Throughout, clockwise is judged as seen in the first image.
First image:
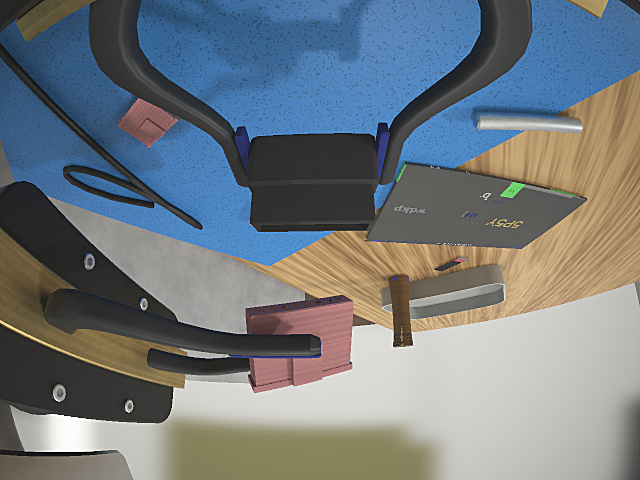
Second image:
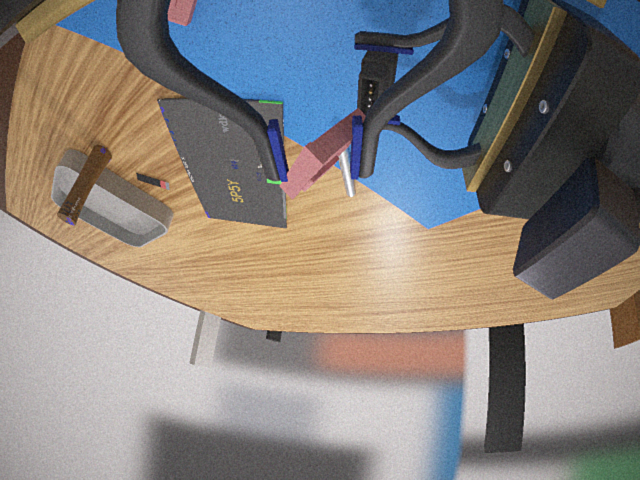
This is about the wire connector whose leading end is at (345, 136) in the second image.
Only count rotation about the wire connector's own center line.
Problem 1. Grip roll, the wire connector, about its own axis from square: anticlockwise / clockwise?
anticlockwise
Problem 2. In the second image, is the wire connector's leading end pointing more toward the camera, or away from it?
away
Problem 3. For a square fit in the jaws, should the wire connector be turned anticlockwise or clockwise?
clockwise
